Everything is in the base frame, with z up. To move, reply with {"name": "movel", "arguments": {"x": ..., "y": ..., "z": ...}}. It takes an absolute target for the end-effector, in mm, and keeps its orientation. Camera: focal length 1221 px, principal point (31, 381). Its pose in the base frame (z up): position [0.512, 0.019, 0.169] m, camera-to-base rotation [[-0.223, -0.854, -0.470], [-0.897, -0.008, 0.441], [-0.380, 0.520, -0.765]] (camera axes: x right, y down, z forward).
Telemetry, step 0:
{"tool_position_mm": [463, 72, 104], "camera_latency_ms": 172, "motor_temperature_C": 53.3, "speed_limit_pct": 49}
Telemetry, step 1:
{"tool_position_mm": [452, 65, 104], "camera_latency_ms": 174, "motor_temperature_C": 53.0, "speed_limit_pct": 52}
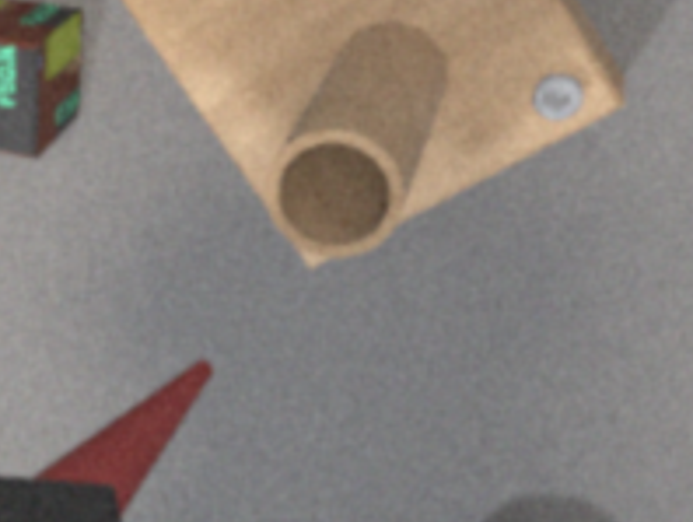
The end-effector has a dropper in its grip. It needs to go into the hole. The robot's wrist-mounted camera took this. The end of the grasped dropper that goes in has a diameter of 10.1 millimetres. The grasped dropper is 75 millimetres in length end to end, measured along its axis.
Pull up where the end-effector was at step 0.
[463, 72, 104]
